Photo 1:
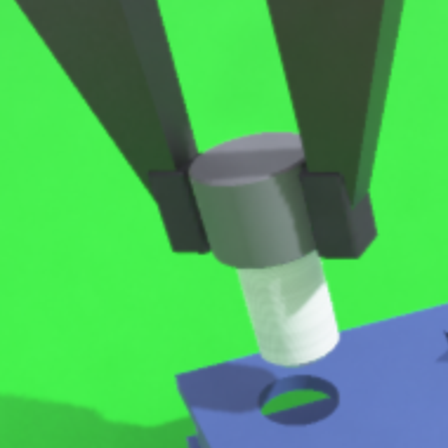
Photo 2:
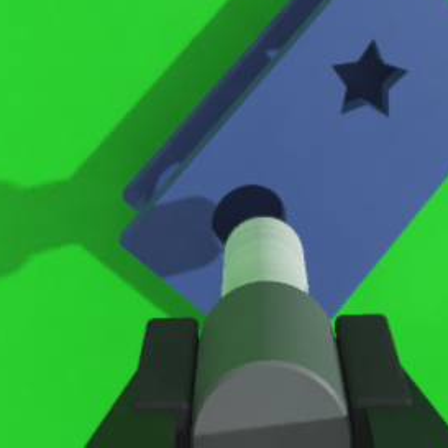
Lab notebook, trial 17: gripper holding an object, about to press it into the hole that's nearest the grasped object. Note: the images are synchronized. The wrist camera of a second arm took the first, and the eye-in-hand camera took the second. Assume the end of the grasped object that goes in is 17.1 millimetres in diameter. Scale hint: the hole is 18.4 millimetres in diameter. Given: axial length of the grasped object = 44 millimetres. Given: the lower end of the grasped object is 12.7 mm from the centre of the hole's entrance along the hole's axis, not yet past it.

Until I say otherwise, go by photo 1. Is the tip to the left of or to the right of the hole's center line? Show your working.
Tip at (301, 350), hole at (298, 399)
Gap along the axis ≈ 12.7 mm
Pushed straight in, it lands at (305, 396)
Its miss has a component of 7.0 px right
Scale that way ≈ 4.51 px/mm
Offset = 7.0 / 4.51 = 1.6 mm
Final answer: right
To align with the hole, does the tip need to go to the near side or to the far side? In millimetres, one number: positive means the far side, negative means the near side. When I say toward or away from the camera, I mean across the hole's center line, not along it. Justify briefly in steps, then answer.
Photo 1: tip at (301, 350), hole at (298, 399)
Photo 2: tip at (263, 250), hole at (249, 222)
Let g be the gap along the axis, d the offset away from photo 1's camera, and s the offset to the right in photo 1
s ≈ 1.6 mm
In photo 1 it looks 10.5 mm out along the axis: 0.79 g + 0.61 d = 10.5
In photo 2 it looks 5.9 mm out along the axis: 0.54 g - 0.81 d - 0.21 s = 5.9
Solving: g = 12.7 mm, d = 0.8 mm
Final answer: -0.8
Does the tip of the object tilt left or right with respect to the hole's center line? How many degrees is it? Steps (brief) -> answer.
Tip at (301, 350)
30 mm back along its center line: (268, 224)
If it were straight, that would be at (290, 227)
The difference has a component of 21.7 px left
At about 5.06 px/mm, that's 21.7 / 5.06 = 4.3 mm
Its rear end leans asin(4.3 / 30) = 8° that way, so its tip points right
Final answer: right, 8 degrees
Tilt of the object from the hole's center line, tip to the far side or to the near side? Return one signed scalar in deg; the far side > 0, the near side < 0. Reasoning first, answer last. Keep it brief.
If it were straight, the object would be seen about 55° from end-on
It's seen about 60° from end-on
Its rear end leans 60 - 55 = 5° to the far side, so its tip points to the near side
Final answer: -5
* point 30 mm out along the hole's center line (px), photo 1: (287, 284)
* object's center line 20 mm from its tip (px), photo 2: (266, 319)
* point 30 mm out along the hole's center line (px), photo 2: (275, 316)
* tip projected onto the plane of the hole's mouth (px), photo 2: (253, 216)
